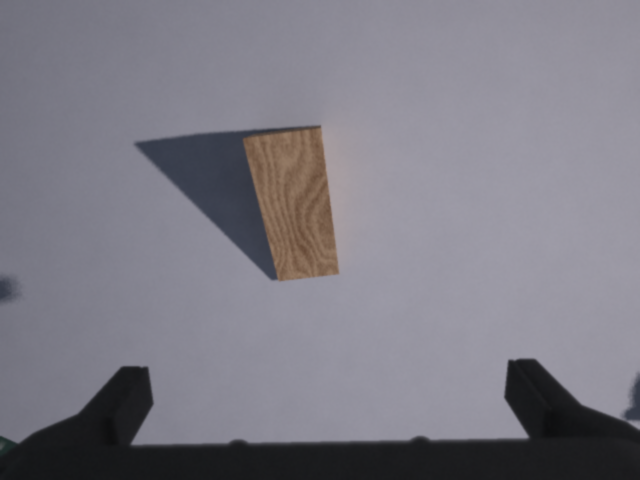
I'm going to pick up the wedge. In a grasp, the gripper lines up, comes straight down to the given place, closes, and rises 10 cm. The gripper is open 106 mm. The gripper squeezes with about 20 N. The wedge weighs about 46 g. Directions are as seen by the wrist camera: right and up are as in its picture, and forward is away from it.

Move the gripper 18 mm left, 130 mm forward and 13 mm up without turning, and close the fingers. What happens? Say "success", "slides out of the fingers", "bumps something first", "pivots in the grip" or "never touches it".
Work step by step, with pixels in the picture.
Open fingertips: (203, 291) and (382, 288)
Their height above the table: 16 mm
Way in: clear.
Between the pads: nothing. They close 10 mm short of it.
Answer: never touches it

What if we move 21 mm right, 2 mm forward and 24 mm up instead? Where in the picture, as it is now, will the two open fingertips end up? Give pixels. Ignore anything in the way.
(224, 305) and (573, 298)

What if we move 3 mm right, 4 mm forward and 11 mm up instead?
(164, 345) and (508, 338)

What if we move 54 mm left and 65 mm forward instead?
(85, 337) and (323, 333)

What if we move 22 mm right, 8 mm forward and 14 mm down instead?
(230, 421) and (565, 415)

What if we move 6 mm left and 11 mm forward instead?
(144, 373) and (471, 367)
